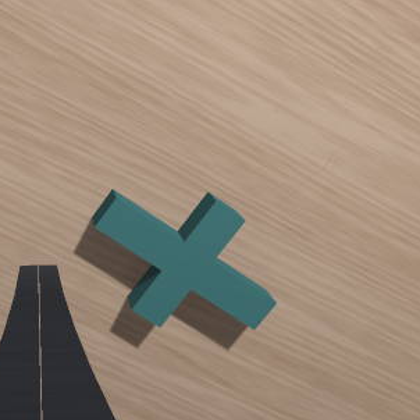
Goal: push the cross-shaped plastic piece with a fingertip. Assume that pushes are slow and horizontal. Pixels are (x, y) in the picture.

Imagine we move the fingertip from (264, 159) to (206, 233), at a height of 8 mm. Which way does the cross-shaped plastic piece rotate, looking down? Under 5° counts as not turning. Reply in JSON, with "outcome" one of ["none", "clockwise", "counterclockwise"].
{"outcome": "none"}
